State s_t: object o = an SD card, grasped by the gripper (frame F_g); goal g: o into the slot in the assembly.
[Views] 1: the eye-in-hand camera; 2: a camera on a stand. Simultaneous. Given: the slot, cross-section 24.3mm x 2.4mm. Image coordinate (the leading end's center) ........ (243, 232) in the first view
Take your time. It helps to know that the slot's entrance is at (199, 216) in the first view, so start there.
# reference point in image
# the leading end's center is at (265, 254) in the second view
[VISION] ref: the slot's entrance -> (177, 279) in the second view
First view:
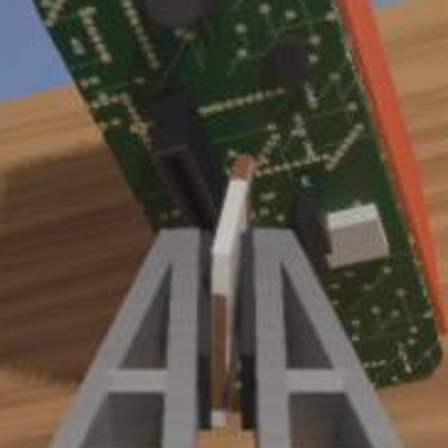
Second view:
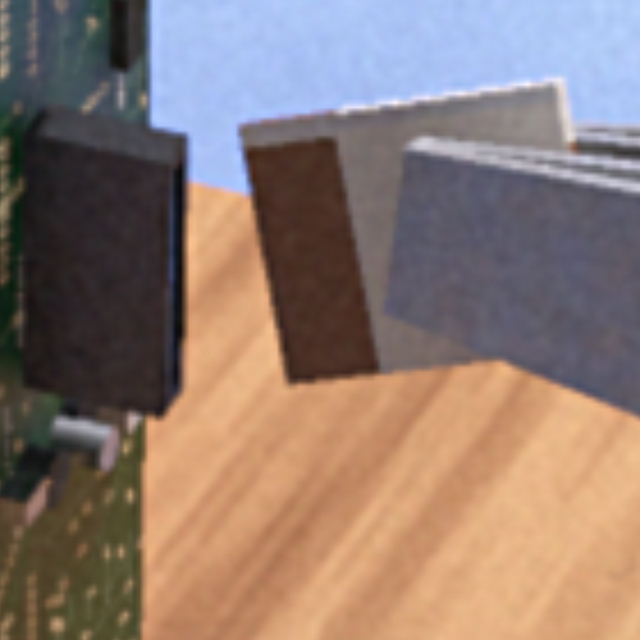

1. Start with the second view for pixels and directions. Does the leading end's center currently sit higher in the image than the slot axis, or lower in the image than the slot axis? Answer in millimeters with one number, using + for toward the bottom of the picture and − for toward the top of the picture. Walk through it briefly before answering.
Leading end at (265, 254), slot at (177, 279)
Gap along the axis ≈ 5.7 mm
Pushed straight in, it lands at (206, 240)
Its miss has a component of 44.2 px toward the top of the picture
Scale that way ≈ 11.16 px/mm
Offset = 44.2 / 11.16 = 4.0 mm
So: -4.0
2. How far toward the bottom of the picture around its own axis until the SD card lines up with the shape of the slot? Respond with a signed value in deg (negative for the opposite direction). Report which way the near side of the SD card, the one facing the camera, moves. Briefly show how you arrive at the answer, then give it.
Across its leading end, its midline runs from (240, 124) to (290, 383)
Matched to the slot, that would run from (223, 138) to (307, 368)
So it's rolled about 18° toward the top of the picture
So: +18
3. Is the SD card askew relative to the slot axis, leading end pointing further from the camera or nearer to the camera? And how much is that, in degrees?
Further, 12 deg
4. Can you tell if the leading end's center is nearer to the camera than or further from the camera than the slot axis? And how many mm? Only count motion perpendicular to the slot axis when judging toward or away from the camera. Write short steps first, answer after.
The second view: leading end at (265, 254), slot at (177, 279)
The first view: leading end at (243, 232), slot at (199, 216)
Let g be the gap along the axis, d the offset away from the second view's camera, and s the offset downward in the second view
s ≈ -4.0 mm
In the second view it looks 7.1 mm out along the axis: 0.95 g + 0.32 d = 7.1
In the first view it looks 6.2 mm across the axis (right is positive): 0.97 d - 0.25 s = 6.2
Solving: g = 5.7 mm, d = 5.4 mm
So: Further, 5.4 mm
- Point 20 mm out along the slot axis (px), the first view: (198, 317)
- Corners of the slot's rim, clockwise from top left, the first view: (163, 159), (179, 155), (233, 267), (218, 270)
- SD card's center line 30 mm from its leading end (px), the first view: (221, 334)
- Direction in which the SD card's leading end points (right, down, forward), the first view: [0.10, -0.41, 0.91]
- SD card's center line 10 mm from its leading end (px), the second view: (363, 241)
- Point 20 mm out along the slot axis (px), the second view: (387, 327)
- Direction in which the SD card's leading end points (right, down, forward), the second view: [-0.91, 0.13, 0.39]
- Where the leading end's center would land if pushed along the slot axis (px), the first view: (242, 204)
